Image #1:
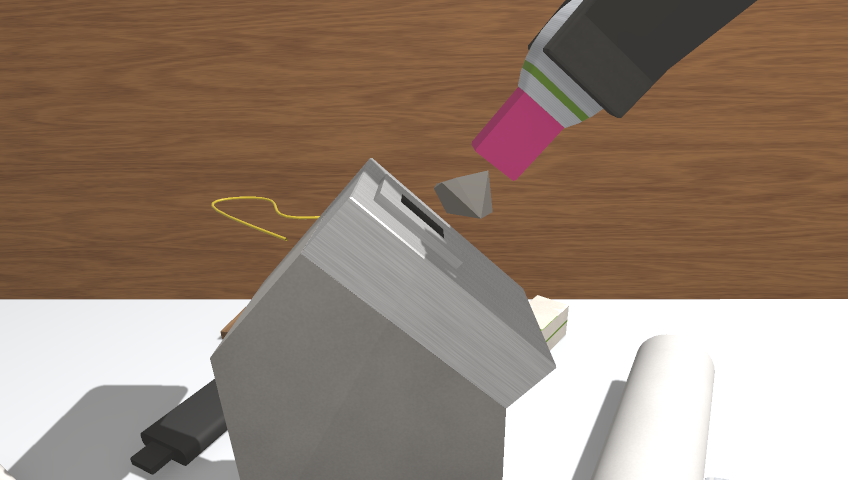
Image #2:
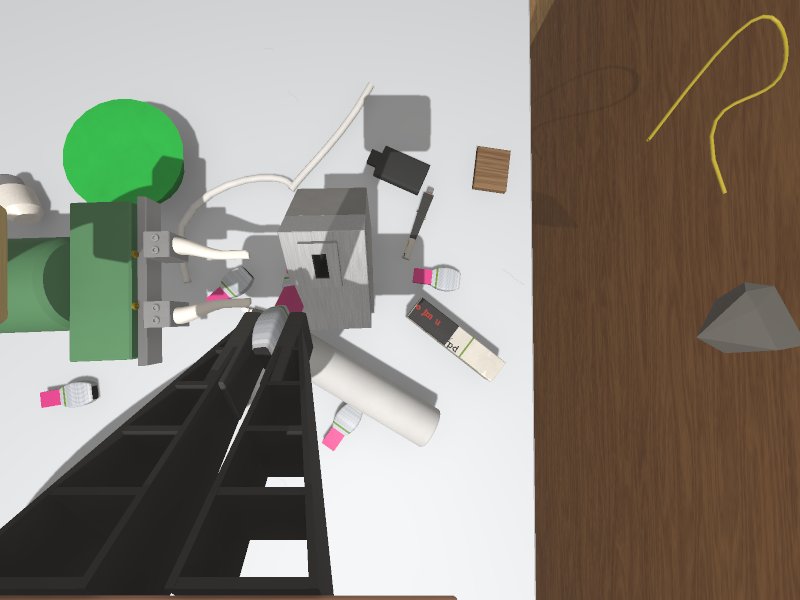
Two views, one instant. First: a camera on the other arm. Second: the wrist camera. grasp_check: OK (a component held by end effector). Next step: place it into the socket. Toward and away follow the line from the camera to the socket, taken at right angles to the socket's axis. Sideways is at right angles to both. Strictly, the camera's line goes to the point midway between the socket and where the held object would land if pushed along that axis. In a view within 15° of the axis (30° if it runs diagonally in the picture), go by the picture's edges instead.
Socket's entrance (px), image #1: [422, 216]
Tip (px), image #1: [492, 162]
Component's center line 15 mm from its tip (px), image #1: [536, 112]
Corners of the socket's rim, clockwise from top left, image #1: [403, 196], [441, 228], [442, 236], [402, 202]
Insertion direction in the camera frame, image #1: [-0.67, 0.69, 0.28]
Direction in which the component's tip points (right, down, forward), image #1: [-0.62, 0.70, 0.35]
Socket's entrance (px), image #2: [320, 266]
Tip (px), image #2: [294, 296]
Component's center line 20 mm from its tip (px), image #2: [283, 322]
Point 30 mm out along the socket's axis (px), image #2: [313, 302]
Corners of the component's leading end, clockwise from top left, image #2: [284, 286], [294, 285], [303, 305], [294, 307]
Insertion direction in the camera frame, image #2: [-0.06, -0.65, 0.76]
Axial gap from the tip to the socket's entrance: 23.7 mm
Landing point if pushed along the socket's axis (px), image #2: [302, 269]
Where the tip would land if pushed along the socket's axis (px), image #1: [426, 231]

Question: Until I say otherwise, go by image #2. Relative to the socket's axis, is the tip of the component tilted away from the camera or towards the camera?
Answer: Away

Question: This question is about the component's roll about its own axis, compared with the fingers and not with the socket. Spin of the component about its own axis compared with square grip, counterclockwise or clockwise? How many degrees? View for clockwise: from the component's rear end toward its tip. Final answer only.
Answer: 10 degrees counterclockwise

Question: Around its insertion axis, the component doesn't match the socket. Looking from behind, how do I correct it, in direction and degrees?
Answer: Clockwise by 10°

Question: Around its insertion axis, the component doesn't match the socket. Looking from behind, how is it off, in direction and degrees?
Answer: Counter-clockwise by 10°

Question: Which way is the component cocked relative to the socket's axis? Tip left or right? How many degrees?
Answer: 4 degrees right

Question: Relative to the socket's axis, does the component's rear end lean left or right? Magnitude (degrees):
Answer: 4 degrees left

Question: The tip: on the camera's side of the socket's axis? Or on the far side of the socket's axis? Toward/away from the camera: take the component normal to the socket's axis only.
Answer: Far side

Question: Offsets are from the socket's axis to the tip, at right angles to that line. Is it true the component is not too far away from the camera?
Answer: No

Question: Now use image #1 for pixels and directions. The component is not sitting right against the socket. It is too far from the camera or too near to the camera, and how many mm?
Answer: Too near to the camera, by 9.5 mm.

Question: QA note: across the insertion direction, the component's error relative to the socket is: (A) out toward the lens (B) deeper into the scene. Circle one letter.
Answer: A
